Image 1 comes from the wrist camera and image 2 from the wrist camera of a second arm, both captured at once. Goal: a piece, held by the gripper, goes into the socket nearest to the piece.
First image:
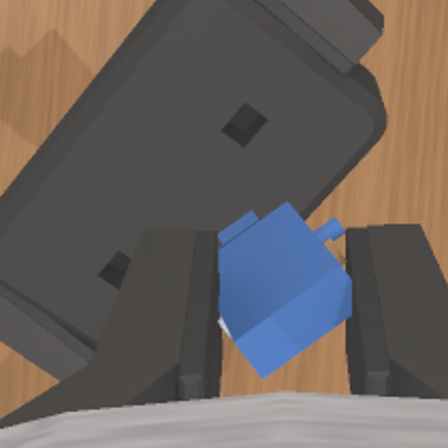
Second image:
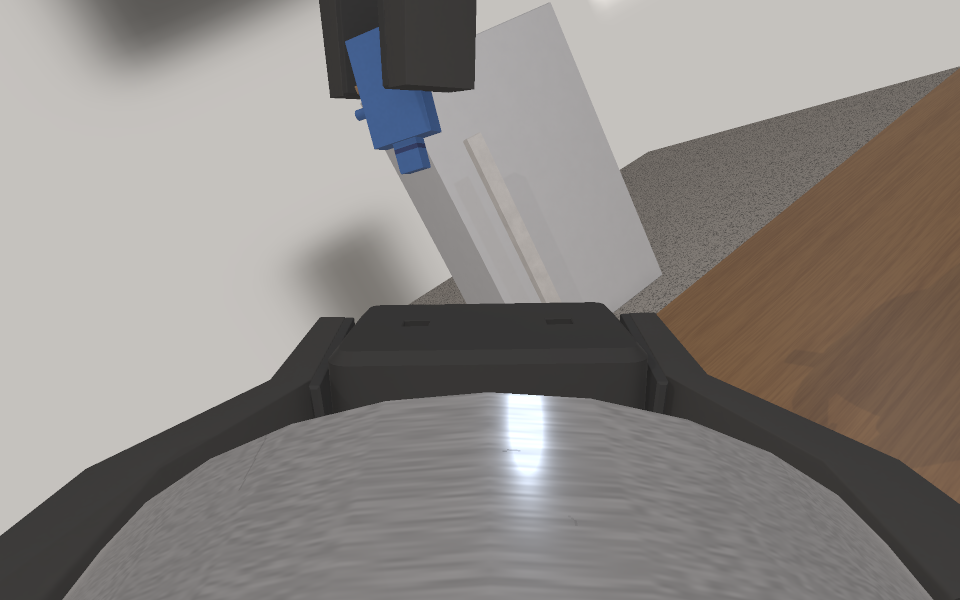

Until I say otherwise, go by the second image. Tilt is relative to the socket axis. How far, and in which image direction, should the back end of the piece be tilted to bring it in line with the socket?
12.4° to the right
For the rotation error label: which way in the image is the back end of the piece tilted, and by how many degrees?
Left, 12.4°
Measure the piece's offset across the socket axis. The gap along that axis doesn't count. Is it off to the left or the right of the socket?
right
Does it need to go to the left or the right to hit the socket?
left
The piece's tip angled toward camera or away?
toward
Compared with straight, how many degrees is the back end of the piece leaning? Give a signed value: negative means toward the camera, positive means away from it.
+7.5°
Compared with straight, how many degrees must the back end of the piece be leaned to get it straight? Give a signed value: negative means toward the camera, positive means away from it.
-7.5°
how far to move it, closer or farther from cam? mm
closer, 0.7 mm
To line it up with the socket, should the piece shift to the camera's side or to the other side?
the camera's side
